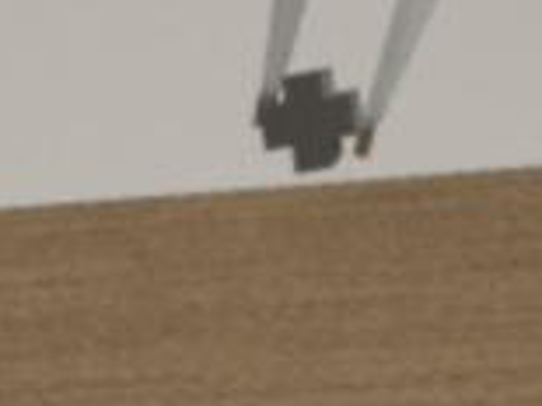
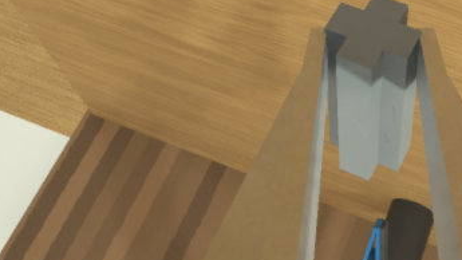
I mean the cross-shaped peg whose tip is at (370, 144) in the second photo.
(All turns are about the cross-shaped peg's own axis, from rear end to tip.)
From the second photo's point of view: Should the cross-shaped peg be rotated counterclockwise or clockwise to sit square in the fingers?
counterclockwise

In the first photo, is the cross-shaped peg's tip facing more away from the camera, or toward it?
toward

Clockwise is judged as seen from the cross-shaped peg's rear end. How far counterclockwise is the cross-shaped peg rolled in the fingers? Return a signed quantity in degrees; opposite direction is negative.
-25
